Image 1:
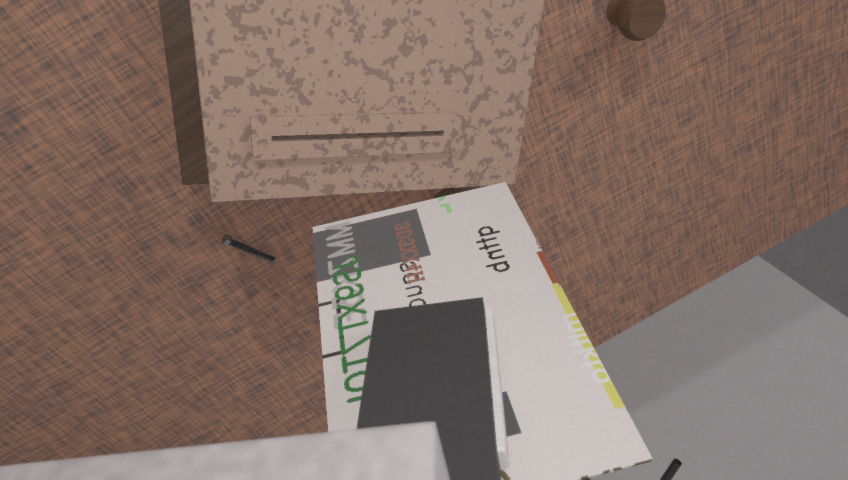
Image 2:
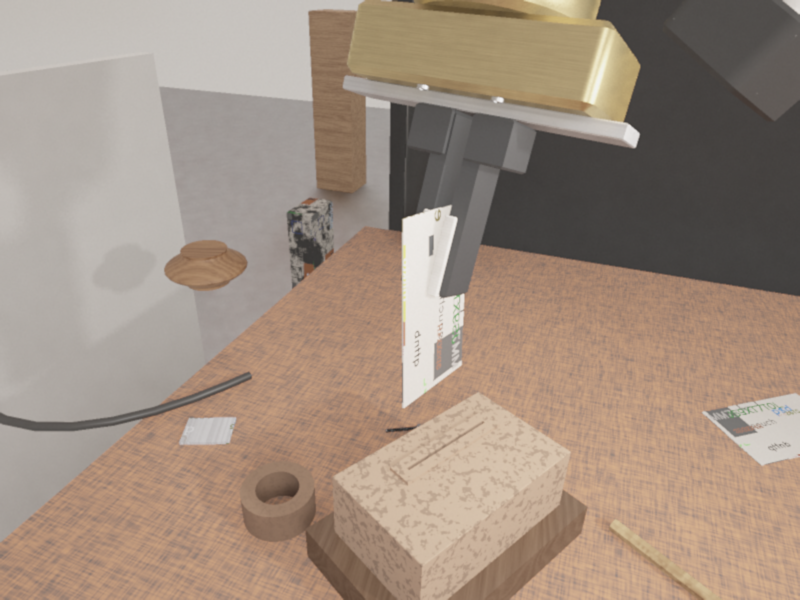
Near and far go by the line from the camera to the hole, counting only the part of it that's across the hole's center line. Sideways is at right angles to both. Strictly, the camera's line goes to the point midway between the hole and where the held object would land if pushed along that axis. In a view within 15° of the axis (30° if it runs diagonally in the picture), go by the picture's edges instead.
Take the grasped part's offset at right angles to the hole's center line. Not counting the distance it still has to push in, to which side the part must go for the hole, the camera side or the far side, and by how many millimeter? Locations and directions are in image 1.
To the camera side, 8.8 mm.
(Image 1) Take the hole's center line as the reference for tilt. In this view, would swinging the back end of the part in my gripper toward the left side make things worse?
Yes
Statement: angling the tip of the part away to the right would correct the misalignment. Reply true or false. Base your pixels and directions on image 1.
false
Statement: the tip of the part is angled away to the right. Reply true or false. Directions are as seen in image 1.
true
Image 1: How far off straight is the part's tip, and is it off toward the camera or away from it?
4°, toward the camera
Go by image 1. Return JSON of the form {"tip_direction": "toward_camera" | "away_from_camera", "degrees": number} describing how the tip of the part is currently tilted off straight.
{"tip_direction": "toward_camera", "degrees": 4}
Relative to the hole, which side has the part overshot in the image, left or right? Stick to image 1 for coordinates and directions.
Right
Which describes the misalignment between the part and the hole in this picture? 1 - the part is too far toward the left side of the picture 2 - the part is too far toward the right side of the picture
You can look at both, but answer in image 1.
2
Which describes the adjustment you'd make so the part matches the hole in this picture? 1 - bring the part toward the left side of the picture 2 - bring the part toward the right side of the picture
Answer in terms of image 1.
1
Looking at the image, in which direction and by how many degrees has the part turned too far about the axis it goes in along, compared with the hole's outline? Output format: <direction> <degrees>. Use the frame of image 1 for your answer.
counterclockwise 15
